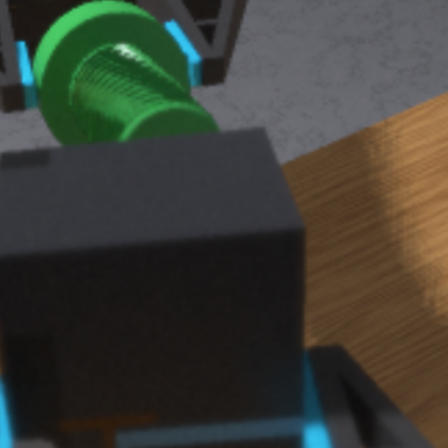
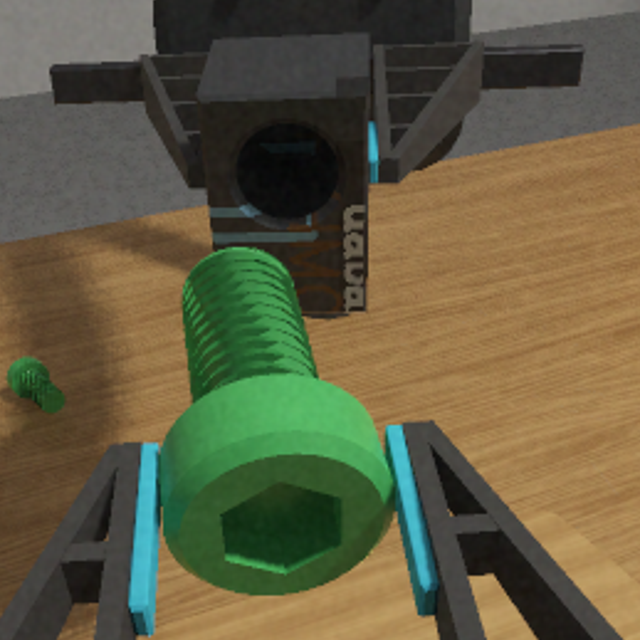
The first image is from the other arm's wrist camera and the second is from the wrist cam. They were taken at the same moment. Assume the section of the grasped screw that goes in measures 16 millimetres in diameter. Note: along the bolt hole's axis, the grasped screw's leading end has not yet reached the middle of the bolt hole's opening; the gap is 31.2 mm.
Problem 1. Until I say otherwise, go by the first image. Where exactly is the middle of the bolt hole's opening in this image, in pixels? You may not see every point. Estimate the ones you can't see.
[141, 257]

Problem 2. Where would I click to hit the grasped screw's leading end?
[172, 161]

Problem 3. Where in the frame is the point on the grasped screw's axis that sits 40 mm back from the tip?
[108, 81]

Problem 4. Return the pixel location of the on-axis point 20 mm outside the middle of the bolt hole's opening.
[134, 186]

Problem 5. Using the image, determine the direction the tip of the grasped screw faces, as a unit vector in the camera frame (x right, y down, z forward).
[0.22, 0.50, -0.84]

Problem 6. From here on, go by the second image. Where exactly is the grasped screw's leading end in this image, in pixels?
[237, 294]

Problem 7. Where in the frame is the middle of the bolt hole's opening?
[286, 176]

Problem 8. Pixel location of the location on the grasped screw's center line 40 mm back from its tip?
[276, 499]

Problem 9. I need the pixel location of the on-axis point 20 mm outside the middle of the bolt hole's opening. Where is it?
[278, 241]

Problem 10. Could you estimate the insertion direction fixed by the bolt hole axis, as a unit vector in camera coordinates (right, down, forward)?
[0.08, -0.68, 0.73]

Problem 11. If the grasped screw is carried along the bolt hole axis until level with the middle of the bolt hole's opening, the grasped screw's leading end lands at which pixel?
[255, 187]

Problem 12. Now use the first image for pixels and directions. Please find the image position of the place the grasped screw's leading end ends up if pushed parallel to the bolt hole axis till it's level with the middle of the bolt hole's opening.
[190, 266]

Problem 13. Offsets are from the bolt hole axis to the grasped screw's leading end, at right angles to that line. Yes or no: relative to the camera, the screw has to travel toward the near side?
Yes

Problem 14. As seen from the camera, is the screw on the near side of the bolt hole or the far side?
far

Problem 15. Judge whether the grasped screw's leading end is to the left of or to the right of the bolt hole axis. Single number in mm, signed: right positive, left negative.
5.1

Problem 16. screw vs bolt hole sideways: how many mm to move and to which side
5.1 mm, left
